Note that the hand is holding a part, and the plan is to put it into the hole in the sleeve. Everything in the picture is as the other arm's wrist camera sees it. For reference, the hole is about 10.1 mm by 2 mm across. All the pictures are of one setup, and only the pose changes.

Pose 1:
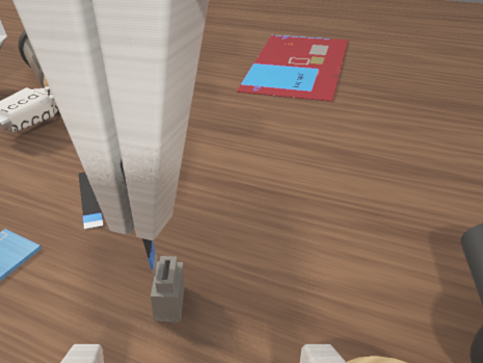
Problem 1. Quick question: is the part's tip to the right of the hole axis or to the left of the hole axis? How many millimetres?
4.0 mm left

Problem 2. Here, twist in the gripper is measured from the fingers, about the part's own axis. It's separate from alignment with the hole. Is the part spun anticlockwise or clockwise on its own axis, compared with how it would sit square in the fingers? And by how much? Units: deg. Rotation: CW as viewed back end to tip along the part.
20° anticlockwise

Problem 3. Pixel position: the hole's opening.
[166, 269]

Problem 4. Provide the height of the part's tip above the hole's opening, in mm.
1.3

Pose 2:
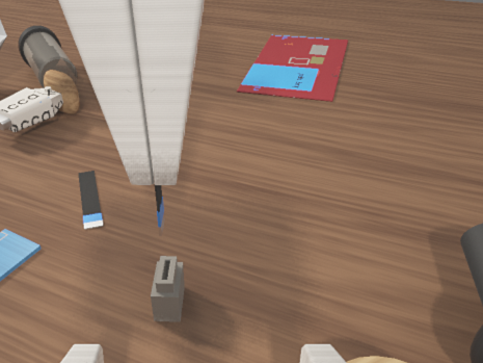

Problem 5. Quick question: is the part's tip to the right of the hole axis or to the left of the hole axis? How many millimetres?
0.0 mm

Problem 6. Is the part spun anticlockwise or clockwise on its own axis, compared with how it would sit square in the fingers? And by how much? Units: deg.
0°

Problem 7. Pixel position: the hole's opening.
[166, 269]

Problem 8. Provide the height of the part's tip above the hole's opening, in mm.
20.3

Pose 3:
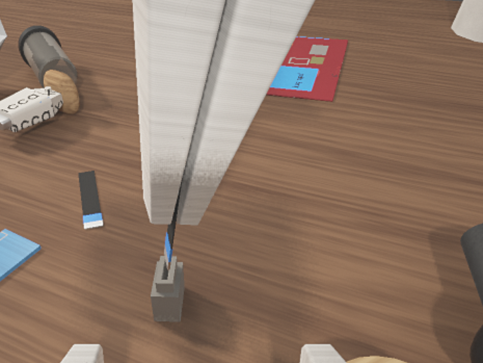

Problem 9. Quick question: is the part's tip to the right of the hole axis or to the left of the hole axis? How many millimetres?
0.5 mm right

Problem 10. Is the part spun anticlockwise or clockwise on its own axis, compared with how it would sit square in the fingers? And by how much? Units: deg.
2° clockwise

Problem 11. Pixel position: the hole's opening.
[166, 269]

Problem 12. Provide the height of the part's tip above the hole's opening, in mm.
6.2

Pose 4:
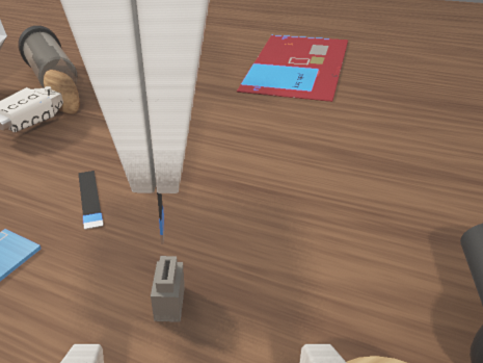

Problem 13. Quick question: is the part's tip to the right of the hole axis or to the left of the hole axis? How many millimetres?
0.0 mm

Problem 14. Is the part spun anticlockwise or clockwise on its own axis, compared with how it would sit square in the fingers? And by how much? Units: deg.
4° anticlockwise

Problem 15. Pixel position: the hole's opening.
[166, 269]

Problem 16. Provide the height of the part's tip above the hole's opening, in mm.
16.2

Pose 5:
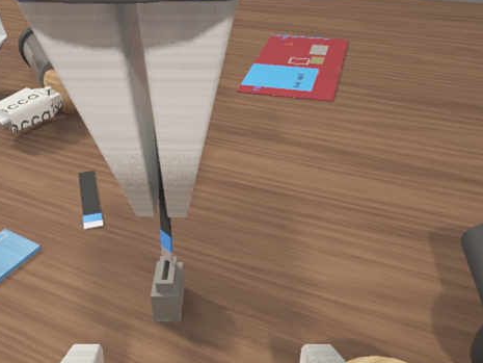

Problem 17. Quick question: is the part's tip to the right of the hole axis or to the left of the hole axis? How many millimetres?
0.8 mm right

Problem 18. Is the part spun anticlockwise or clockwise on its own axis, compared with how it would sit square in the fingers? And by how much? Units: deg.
31° anticlockwise

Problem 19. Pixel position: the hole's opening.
[166, 269]

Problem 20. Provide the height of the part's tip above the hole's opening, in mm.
4.1

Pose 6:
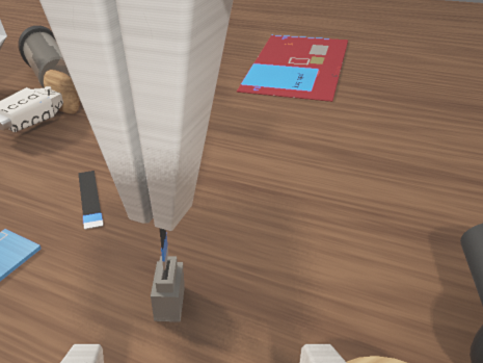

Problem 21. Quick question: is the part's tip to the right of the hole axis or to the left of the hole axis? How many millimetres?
0.1 mm right

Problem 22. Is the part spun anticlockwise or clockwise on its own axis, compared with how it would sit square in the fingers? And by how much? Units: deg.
21° anticlockwise

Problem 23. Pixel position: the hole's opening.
[166, 269]

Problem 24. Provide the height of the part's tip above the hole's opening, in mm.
4.1
